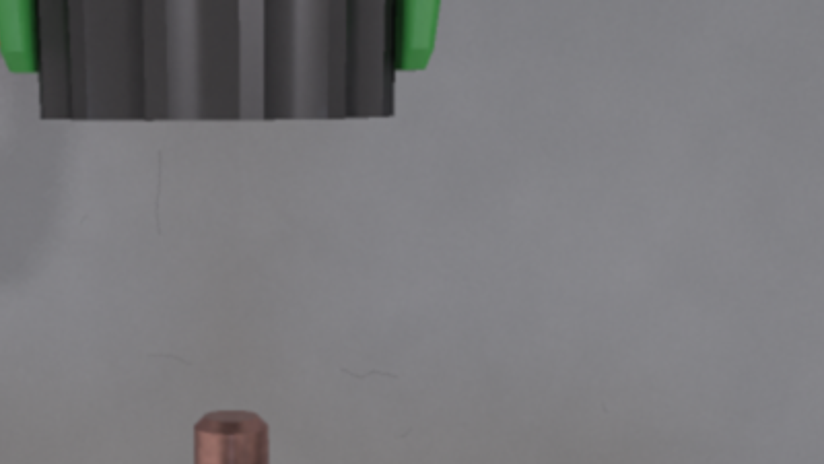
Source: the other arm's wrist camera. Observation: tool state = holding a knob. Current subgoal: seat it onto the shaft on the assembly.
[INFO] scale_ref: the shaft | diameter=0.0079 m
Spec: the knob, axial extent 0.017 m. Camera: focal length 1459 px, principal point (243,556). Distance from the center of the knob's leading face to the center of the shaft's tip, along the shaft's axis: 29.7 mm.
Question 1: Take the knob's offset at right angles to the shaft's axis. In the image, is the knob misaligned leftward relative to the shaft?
Yes

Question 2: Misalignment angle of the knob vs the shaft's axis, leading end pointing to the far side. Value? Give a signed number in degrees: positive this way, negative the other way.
0

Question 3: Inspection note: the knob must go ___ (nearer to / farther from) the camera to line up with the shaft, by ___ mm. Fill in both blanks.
Farther from, 3.6 mm

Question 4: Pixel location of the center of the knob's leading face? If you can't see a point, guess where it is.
(217,117)

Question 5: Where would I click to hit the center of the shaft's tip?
(231,415)

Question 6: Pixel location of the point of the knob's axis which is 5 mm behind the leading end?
(216,62)

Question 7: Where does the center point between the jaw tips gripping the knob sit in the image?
(218,71)

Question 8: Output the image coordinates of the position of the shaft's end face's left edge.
(203,415)

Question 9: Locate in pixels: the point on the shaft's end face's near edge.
(231,421)

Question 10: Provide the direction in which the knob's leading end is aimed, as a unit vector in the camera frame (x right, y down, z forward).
[0.01, 0.95, 0.30]

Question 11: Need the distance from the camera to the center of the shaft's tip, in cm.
15.2 cm

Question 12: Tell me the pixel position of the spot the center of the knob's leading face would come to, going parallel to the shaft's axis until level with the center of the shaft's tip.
(220,423)

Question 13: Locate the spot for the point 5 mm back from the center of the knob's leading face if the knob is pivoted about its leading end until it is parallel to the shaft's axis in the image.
(216,62)

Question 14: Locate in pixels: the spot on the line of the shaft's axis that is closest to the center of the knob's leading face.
(228,116)
